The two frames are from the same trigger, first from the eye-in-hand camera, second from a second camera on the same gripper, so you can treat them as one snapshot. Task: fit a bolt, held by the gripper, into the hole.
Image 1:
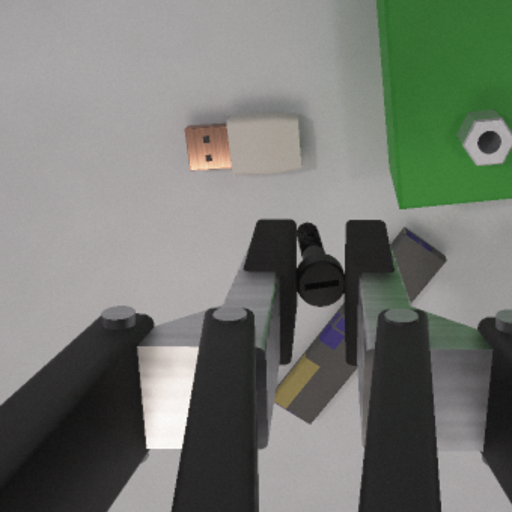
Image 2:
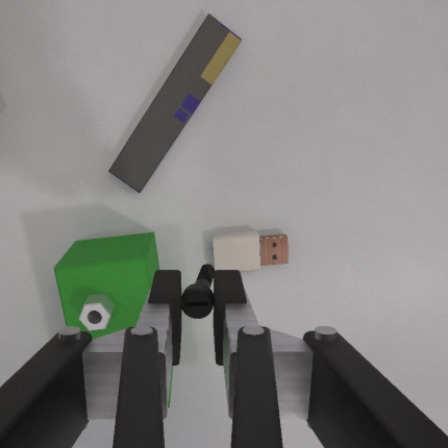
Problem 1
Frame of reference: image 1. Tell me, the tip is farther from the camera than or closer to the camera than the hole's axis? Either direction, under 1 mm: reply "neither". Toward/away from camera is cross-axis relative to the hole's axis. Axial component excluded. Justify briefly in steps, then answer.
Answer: Image 1: tip at (307, 232), hole at (489, 142)
Image 2: tip at (207, 270), hole at (94, 317)
Let g be the gap along the axis, d the offset away from image 1's camera, and s the offset to the right in image 1
s ≈ -44.2 mm
In image 1 it looks -10.0 mm out along the axis: 0.29 g + 0.87 d + 0.4 s = -10.0
In image 2 it looks -29.4 mm out along the axis: 0.42 g - 0.67 d + 0.62 s = -29.4
Solving: g = 6.1 mm, d = 6.8 mm
Final answer: Farther
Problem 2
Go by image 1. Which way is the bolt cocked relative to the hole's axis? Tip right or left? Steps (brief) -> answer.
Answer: Tip at (307, 232)
30 mm back along its center line: (321, 282)
If it were straight, that would be at (302, 284)
The difference has a component of 18.5 px right
At about 5.23 px/mm, that's 18.5 / 5.23 = 3.5 mm
Its tail end leans asin(3.5 / 30) = 7° that way, so its tip points left
Final answer: Left
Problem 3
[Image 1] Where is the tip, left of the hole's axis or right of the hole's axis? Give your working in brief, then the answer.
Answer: Tip at (307, 232), hole at (489, 142)
Gap along the axis ≈ 6.0 mm
Pushed straight in, it lands at (307, 223)
Its miss has a component of 196.2 px left
Scale that way ≈ 4.44 px/mm
Offset = 196.2 / 4.44 = 44.2 mm
Final answer: Left
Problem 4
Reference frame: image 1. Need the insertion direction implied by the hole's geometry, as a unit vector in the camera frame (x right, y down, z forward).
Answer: [0.00, -0.39, 0.92]
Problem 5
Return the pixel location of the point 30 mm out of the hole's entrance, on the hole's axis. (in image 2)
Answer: (77, 354)
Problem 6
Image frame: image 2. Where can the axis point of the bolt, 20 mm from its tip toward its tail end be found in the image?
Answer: (200, 290)
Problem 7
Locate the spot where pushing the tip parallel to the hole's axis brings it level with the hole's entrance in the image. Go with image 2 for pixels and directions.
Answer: (207, 265)
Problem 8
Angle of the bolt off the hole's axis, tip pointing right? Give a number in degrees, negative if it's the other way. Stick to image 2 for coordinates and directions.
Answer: 7
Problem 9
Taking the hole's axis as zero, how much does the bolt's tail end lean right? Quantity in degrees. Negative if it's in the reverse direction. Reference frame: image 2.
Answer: -7
